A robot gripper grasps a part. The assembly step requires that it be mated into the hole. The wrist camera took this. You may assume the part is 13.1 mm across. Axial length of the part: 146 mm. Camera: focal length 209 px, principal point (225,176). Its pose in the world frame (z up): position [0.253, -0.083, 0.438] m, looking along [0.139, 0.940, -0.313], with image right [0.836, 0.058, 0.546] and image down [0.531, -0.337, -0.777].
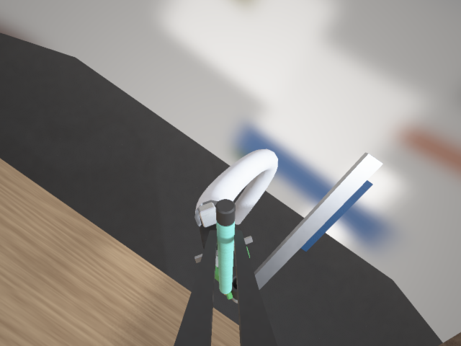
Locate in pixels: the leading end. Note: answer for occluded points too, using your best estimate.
(225,294)
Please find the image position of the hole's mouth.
(238,282)
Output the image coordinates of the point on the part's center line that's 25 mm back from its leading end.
(225,285)
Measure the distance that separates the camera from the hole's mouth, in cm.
27.2 cm
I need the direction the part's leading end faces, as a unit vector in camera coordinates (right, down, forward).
[0.00, 0.76, 0.64]
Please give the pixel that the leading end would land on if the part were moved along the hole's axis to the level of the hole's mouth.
(225,296)
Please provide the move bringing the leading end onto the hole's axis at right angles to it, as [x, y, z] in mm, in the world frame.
[7.8, 13.0, 12.9]
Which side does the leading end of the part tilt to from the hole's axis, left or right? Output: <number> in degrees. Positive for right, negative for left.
-4.2
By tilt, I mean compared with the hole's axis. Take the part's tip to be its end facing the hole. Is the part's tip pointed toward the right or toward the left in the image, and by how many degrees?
Toward the left, 4.2°
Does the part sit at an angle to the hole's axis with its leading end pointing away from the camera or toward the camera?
toward
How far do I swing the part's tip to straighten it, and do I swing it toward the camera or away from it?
3.5°, away from the camera
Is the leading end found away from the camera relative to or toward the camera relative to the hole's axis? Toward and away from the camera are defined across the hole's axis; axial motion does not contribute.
toward
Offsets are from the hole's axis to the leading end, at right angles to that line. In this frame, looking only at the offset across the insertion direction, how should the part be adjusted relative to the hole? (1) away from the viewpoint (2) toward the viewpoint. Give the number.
1
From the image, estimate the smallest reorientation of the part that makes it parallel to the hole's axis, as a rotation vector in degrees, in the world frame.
[4, -3, 1]
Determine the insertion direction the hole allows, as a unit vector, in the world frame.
[0.53, 0.41, -0.74]
